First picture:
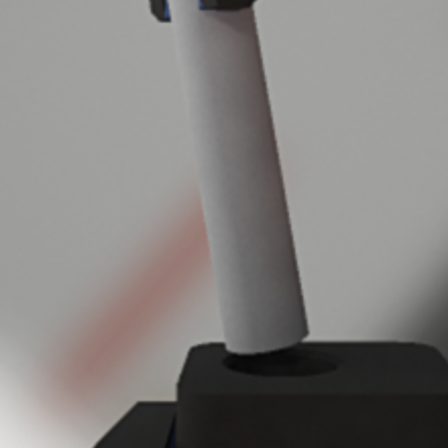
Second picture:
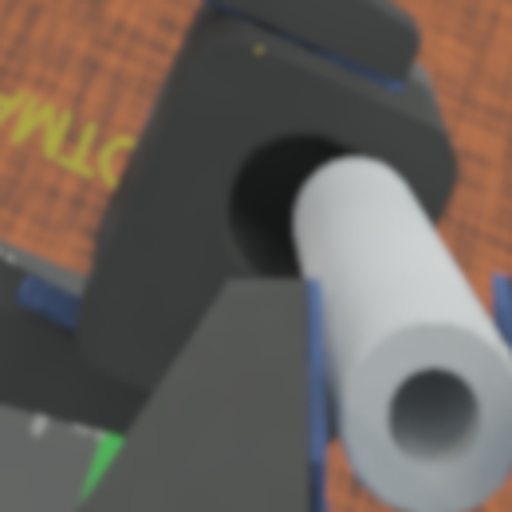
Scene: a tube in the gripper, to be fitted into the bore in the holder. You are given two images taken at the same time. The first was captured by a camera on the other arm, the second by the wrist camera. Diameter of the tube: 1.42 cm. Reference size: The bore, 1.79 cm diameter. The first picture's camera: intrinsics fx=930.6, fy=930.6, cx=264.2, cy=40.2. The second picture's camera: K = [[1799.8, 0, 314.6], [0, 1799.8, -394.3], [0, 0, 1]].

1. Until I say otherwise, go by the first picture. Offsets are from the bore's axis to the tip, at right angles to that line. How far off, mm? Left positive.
2.5 mm
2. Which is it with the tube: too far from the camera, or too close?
Too far from the camera, 5.6 mm.
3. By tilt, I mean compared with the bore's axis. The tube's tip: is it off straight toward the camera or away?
Away, by 3°.
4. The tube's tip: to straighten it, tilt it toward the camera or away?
Toward, by 3°.
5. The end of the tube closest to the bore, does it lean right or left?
It leans right.
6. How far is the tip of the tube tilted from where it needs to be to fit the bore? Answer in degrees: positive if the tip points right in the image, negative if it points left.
+10°
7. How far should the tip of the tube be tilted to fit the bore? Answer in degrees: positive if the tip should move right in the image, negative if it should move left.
-10°
